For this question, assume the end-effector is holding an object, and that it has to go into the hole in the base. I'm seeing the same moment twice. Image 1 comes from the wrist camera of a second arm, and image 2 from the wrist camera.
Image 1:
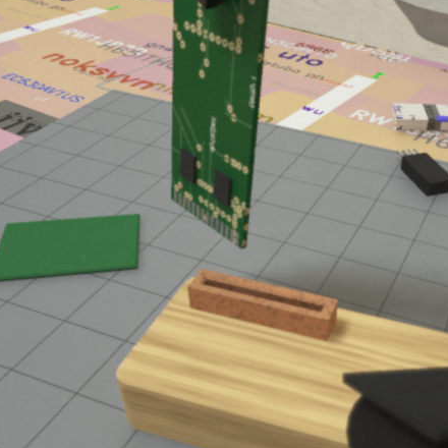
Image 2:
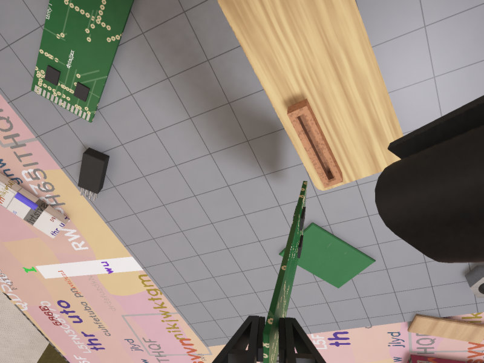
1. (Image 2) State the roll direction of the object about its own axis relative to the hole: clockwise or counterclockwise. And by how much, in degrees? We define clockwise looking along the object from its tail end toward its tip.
Clockwise, 27 deg
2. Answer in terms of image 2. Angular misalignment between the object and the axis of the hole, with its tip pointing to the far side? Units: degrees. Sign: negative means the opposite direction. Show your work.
If it were straight, the object would be seen about 39° from end-on
It's seen about 38° from end-on
Its tail end leans 39 - 38 = 1° to the near side, so its tip points to the far side
Final answer: 1
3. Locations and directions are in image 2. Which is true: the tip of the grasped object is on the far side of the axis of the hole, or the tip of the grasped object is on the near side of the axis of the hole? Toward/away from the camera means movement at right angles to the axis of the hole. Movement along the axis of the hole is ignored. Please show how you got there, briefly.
Image 2: tip at (303, 211), hole at (316, 149)
Image 1: tip at (207, 222), hole at (262, 293)
Let g be the gap along the axis, d the offset away from image 2's camera, and s the offset to the right in image 2
s ≈ -5.4 mm
In image 2 it looks 25.1 mm out along the axis: 0.49 g + 0.87 d + 0.03 s = 25.1
In image 1 it looks 19.1 mm out along the axis: 0.76 g + 0.46 d - 0.45 s = 19.1
Solving: g = 6.6 mm, d = 25.3 mm
Final answer: Far side
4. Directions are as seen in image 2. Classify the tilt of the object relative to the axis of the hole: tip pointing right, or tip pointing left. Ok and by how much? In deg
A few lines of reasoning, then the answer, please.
Tip at (303, 211)
50 mm back along its center line: (279, 309)
If it were straight, that would be at (301, 315)
The difference has a component of 21.1 px left
At about 3.33 px/mm, that's 21.1 / 3.33 = 6.3 mm
Its tail end leans asin(6.3 / 50) = 7° that way, so its tip points right
Final answer: Right, 7 deg
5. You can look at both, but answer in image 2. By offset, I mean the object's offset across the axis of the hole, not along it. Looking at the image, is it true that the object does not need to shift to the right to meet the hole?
No
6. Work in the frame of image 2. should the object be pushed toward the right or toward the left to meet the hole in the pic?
toward the right
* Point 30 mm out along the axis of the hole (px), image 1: (259, 186)
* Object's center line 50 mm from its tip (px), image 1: (216, 24)
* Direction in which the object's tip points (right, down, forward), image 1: [-0.16, 0.81, 0.56]
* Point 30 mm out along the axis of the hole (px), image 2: (318, 195)
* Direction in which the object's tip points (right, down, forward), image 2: [0.28, -0.53, 0.80]
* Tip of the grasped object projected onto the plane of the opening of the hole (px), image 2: (303, 201)
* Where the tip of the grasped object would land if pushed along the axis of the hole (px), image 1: (209, 242)
